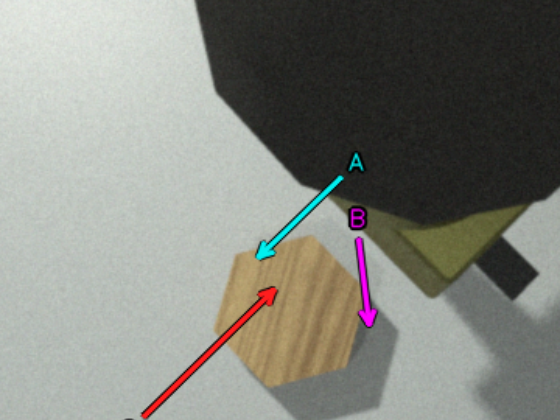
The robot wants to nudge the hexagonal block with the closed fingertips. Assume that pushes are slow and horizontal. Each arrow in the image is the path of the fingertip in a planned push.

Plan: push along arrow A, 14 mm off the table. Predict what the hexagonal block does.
It slides, and turns counterclockwise by about 25° (seen from above).
